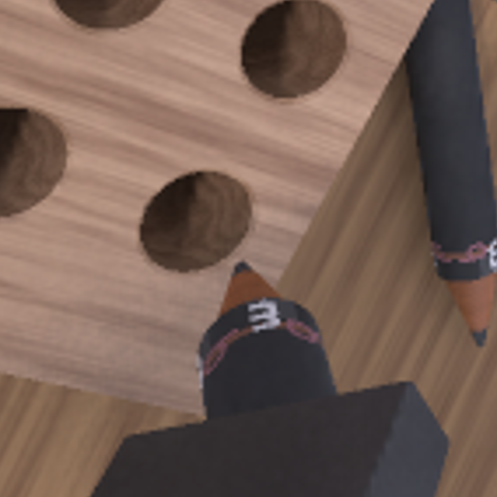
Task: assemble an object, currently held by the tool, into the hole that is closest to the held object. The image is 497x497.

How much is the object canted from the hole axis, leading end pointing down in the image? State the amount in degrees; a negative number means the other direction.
-3

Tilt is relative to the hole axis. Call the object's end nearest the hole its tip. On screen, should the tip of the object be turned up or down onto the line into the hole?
down

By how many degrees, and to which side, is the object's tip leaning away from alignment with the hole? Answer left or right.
12 degrees, right

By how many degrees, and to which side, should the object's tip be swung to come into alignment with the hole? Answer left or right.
12 degrees, left

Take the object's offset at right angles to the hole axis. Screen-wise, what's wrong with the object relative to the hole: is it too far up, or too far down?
It's too far up on the screen.

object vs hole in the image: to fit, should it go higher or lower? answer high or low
low

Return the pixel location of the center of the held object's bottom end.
(241, 265)

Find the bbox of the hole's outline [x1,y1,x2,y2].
[141, 173, 252, 273]

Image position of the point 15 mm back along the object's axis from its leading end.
(260, 350)

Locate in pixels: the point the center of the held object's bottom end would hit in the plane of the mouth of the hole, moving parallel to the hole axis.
(188, 199)
